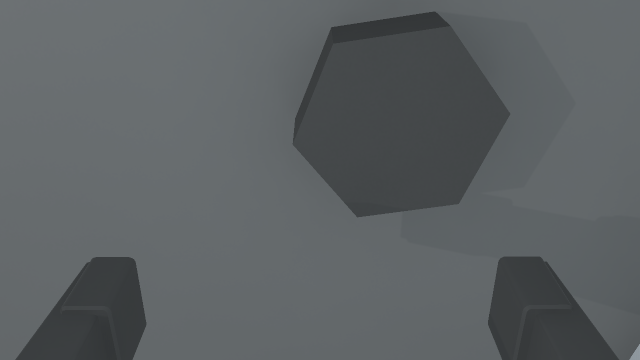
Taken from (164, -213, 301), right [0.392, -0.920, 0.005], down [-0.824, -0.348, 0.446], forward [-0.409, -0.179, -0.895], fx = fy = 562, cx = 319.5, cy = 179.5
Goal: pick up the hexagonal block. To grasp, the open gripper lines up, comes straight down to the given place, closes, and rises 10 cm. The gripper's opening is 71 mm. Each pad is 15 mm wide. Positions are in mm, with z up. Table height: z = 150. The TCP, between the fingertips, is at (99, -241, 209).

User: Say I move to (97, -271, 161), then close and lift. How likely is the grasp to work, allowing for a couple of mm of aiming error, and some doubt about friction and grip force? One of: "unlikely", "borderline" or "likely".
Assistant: unlikely

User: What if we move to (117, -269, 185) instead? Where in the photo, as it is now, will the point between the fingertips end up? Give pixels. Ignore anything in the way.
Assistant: (455, 210)
